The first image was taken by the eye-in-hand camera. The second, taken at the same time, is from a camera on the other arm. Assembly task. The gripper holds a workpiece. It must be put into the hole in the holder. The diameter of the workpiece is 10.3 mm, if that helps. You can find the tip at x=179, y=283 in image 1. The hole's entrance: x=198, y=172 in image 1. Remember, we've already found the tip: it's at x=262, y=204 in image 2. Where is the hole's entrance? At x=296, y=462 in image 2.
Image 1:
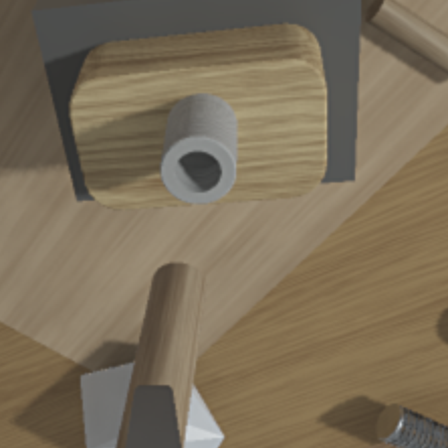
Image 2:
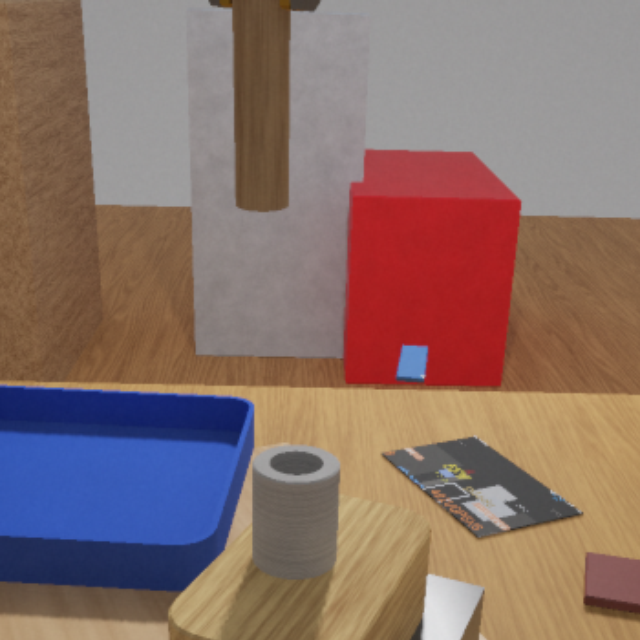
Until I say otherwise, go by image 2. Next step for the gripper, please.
Swing the workpiece's back end 3.3° to the far side, pivoting on its tip. Shift the workpiece 7.5 mm right and 3.1 mm to the near side. Then push it straight in.
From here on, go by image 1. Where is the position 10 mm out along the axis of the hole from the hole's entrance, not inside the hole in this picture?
x=196, y=194
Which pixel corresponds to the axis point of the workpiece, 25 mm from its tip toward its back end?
x=162, y=380
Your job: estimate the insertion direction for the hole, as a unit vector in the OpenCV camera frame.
[0.09, -0.67, 0.74]
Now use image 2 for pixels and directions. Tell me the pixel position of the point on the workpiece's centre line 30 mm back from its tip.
x=261, y=38
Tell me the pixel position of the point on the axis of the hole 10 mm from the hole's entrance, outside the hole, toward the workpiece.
x=297, y=420
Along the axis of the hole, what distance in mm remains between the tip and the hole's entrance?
54.2 mm
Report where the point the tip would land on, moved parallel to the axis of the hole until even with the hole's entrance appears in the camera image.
x=261, y=456
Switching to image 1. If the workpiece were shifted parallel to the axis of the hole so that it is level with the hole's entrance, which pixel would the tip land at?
x=193, y=142
